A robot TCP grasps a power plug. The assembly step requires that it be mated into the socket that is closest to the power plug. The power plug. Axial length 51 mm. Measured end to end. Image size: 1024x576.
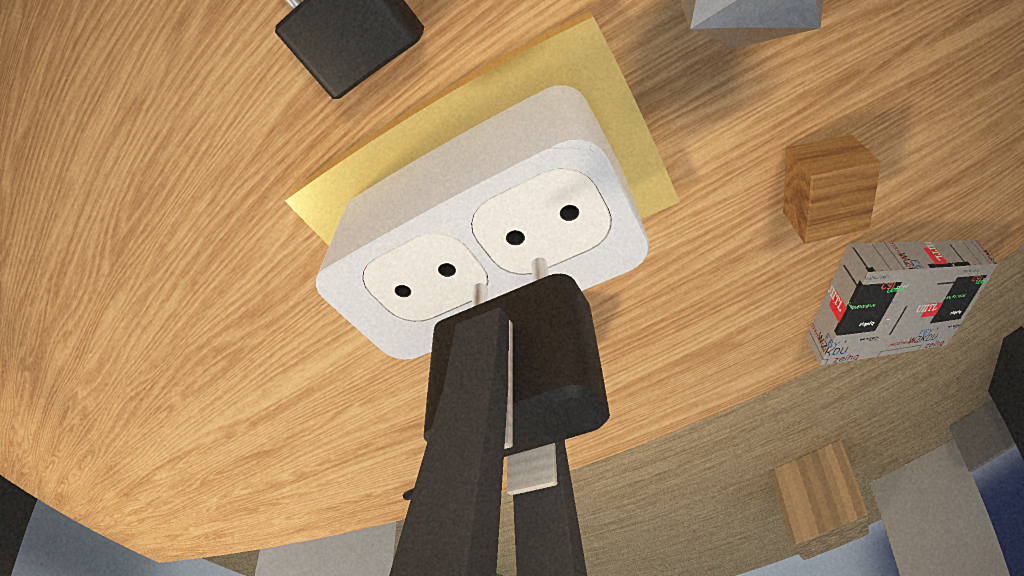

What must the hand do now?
Move the power plug 11 mm right and 2 mm to the near side. Then slide it straight in.
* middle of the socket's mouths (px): (542, 225)
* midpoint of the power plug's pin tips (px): (509, 275)
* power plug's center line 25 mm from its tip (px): (511, 342)
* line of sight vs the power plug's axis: 42 degrees
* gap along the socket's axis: 20 mm
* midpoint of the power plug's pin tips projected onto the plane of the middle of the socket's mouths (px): (508, 232)
